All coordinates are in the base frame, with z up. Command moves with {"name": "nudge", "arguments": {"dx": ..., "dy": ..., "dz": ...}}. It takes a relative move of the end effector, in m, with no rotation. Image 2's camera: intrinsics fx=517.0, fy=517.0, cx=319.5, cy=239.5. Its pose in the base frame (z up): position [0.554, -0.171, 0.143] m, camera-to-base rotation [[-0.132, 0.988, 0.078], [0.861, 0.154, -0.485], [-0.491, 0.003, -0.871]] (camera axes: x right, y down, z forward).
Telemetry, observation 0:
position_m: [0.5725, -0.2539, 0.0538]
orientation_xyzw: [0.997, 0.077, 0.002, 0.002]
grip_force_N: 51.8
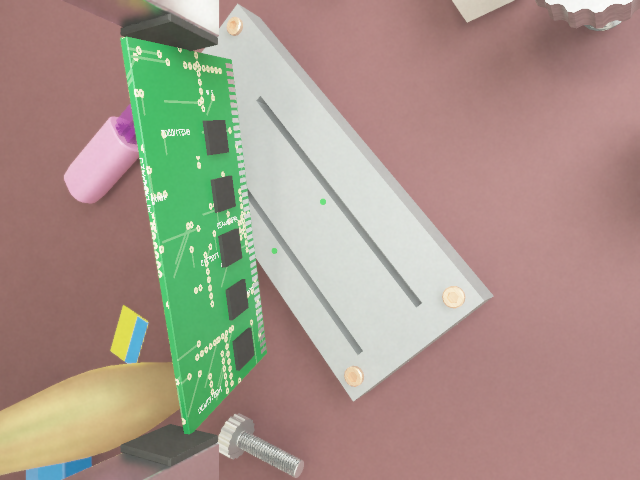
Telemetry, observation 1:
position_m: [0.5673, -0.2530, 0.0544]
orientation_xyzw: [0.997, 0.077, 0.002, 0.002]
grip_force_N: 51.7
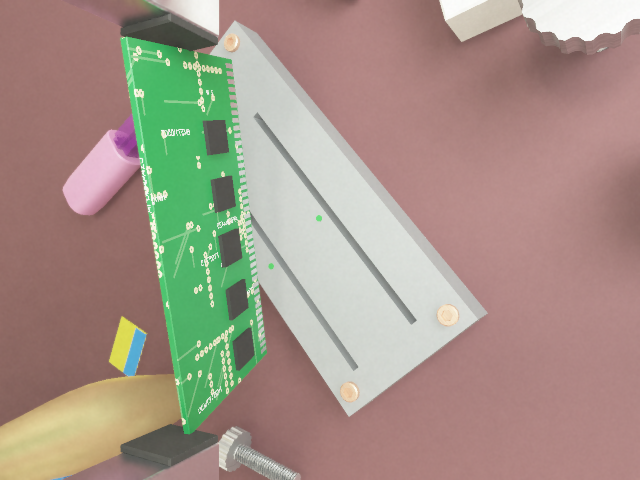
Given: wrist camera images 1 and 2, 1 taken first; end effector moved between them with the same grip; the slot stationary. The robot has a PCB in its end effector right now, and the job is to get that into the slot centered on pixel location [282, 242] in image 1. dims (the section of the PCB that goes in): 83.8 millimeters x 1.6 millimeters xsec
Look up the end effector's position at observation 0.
[0.5725, -0.2539, 0.0538]
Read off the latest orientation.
[0.997, 0.077, 0.002, 0.002]
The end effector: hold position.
{"name": "nudge", "arguments": {"dx": 0.0000, "dy": 0.0000, "dz": 0.0000}}
